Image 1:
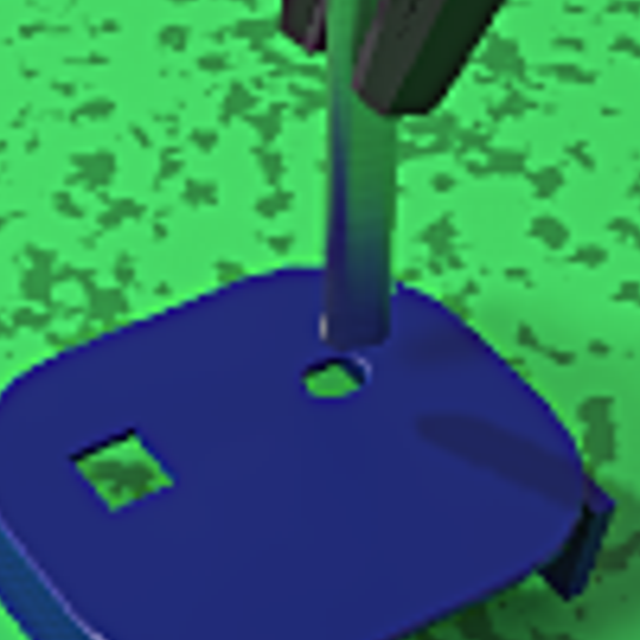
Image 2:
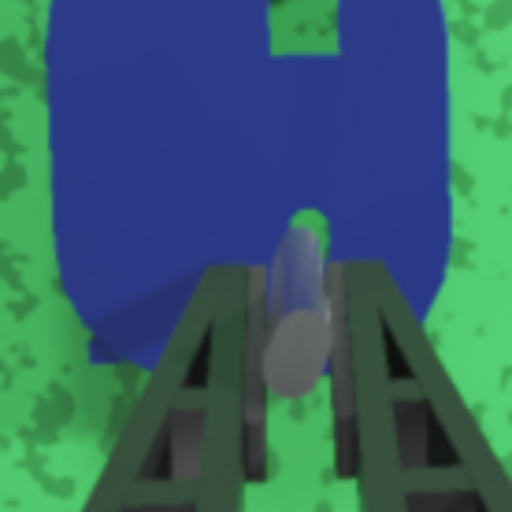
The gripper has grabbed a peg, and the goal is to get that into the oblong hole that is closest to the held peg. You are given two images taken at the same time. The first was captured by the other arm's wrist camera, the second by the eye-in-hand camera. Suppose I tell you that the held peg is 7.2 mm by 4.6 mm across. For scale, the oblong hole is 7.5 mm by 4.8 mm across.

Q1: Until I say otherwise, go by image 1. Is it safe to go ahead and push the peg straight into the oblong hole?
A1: Not yet. Tilt the peg's back end 7 degrees right and 2 degrees away from the camera, pivoting on its tip. Roll it 23 degrees counterclockwise, as seen from its back end. Move the peg 1.0 mm left and 0.8 mm away from the camera. Then guide it straight in.
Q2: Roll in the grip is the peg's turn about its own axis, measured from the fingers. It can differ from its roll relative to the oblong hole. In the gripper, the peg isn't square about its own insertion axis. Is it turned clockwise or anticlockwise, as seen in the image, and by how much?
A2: clockwise, 23°
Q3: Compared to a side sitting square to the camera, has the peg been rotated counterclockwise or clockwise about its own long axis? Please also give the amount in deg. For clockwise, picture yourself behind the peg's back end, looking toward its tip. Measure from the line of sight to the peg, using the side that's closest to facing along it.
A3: Can't tell exactly from this view: probably between 12 degrees clockwise and 20 degrees counterclockwise. I'd look again from closer, or from another side.
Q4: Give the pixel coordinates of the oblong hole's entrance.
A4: (336, 375)
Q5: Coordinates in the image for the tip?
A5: (355, 333)
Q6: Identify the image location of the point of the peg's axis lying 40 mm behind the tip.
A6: (366, 24)
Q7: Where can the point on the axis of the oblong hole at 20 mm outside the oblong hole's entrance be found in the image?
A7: (366, 237)
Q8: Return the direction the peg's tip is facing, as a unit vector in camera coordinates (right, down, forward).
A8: [0.09, 0.63, 0.77]
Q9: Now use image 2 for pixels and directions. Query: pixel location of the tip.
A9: (295, 255)
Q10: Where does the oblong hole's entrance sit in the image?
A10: (309, 239)
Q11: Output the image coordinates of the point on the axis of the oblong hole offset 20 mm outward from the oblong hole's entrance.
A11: (299, 282)
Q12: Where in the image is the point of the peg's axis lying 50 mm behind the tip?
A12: (297, 331)
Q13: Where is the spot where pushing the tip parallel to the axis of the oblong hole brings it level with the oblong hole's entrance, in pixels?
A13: (299, 241)
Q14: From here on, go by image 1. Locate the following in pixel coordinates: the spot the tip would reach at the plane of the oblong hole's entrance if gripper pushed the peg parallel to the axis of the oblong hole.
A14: (344, 382)
